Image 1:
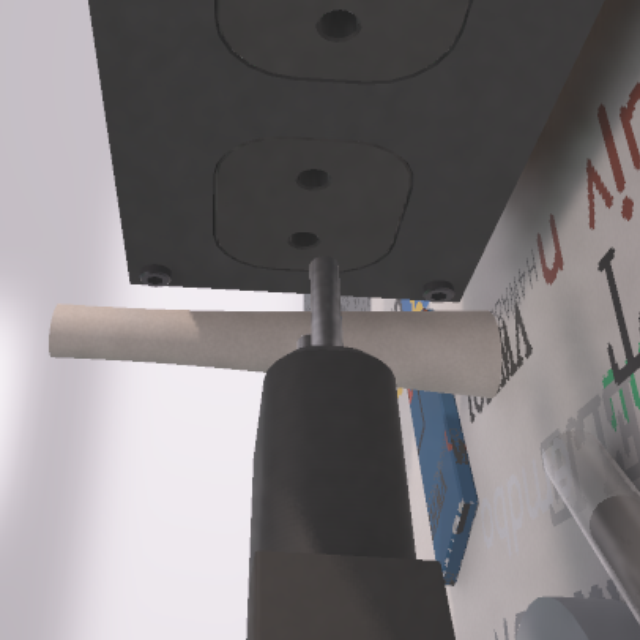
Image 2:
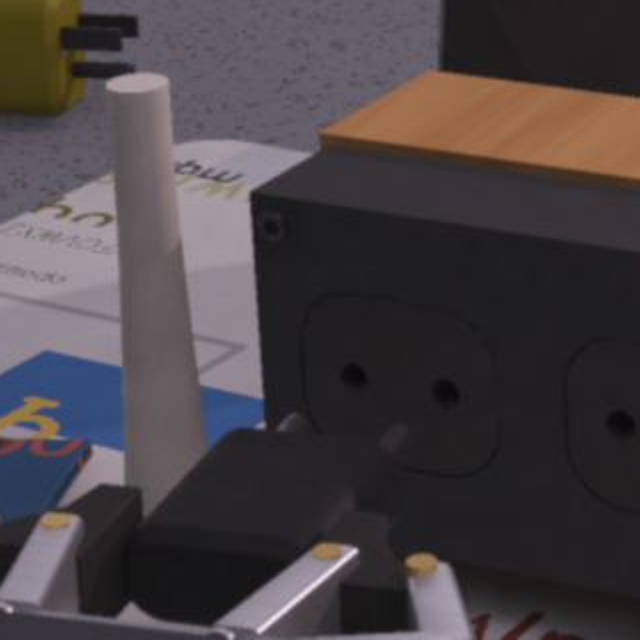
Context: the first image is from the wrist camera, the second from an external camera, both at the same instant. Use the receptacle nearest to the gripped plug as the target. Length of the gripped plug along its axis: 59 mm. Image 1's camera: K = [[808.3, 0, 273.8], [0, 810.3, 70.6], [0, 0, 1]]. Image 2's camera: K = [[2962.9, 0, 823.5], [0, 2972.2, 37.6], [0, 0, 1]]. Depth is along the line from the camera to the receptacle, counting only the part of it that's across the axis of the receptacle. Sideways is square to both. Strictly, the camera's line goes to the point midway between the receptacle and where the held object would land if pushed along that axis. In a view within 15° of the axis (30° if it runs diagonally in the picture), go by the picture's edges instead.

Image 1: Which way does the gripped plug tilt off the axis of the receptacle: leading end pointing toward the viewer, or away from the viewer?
away
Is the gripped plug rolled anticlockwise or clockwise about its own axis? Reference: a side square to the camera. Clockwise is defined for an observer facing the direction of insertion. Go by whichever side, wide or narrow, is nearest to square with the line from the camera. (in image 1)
clockwise
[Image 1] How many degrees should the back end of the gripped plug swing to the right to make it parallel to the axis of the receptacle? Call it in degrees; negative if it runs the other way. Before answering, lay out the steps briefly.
Leading end at (316, 303)
30 mm back along its center line: (322, 493)
If it were straight, that would be at (318, 511)
The difference has a component of 4.4 px to the right
At about 7.62 px/mm, that's 4.4 / 7.62 = 0.6 mm
Its back end leans asin(0.6 / 30) = 1° that way, so its leading end points to the left
Final answer: -1
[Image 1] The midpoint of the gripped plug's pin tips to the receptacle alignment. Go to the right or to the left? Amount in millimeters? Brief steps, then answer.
Leading end at (316, 303), receptacle at (308, 212)
Gap along the axis ≈ 16.9 mm
Pushed straight in, it lands at (316, 212)
Its miss has a component of 7.7 px to the right
Scale that way ≈ 5.78 px/mm
Offset = 7.7 / 5.78 = 1.3 mm
Final answer: left, 1.3 mm
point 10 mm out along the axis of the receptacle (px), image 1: (308, 263)
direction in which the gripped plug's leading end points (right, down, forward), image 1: [0.02, -0.58, 0.81]
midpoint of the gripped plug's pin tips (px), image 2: (349, 429)
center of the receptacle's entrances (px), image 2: (399, 385)
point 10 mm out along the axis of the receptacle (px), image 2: (370, 406)
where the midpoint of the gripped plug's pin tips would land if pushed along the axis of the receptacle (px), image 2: (399, 392)
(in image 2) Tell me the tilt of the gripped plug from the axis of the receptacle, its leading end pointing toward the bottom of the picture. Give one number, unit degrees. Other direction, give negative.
-7
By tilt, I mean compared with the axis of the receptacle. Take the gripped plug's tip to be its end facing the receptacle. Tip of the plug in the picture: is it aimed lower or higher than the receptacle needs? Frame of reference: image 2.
higher
